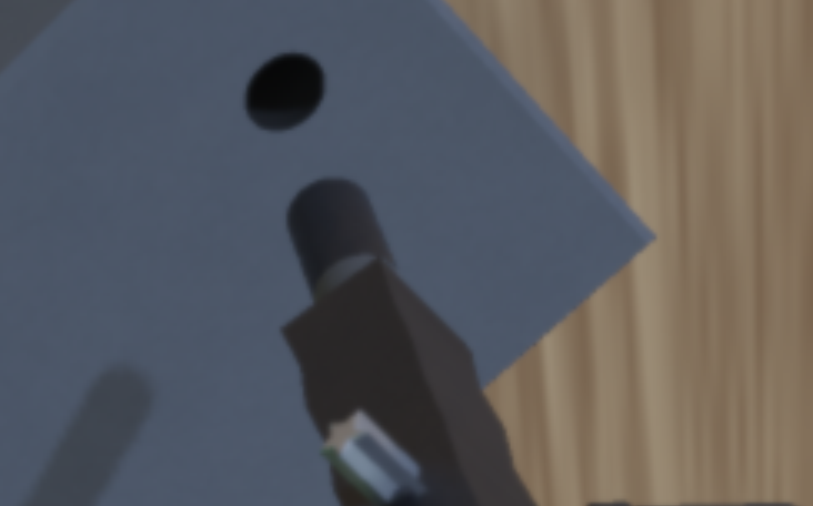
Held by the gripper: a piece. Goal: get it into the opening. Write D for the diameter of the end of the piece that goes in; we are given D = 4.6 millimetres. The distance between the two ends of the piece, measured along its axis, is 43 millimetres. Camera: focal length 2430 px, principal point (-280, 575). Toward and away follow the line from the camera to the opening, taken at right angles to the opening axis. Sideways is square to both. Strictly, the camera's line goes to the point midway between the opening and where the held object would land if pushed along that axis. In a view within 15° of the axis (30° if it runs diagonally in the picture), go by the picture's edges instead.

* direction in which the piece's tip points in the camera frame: [-0.01, -0.64, 0.77]
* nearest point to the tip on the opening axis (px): (361, 174)
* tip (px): (327, 212)
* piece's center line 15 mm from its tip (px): (386, 367)
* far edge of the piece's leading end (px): (350, 238)
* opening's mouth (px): (285, 92)
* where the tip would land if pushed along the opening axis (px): (253, 127)
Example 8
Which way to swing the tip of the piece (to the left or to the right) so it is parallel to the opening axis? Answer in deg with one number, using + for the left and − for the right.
11
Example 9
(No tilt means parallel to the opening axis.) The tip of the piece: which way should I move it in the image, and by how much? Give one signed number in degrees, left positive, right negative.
11°
